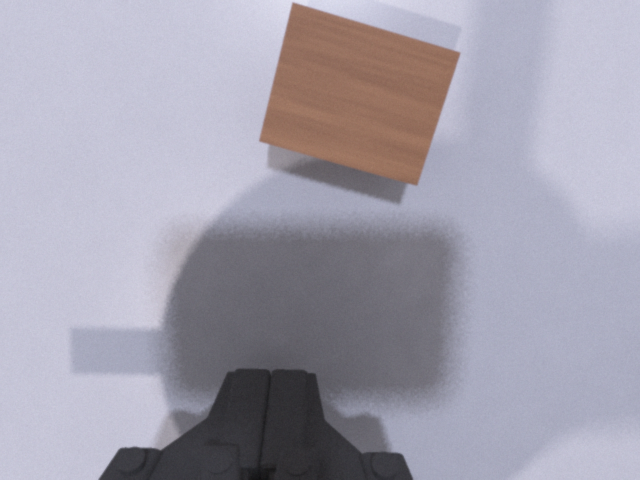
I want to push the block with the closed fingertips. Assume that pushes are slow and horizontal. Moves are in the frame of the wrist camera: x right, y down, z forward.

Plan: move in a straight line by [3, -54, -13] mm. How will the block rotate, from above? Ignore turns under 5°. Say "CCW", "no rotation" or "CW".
CW
